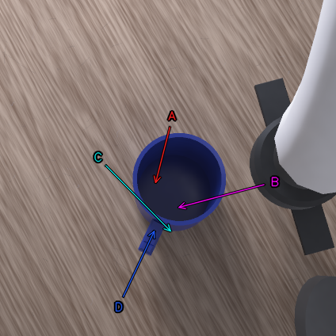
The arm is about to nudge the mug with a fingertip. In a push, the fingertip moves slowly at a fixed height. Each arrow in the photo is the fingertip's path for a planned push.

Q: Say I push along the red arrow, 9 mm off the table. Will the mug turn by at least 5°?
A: Yes.

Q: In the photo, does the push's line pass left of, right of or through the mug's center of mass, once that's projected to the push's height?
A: Left of it

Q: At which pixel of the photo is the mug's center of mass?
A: (173, 192)

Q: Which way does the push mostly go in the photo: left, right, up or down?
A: down
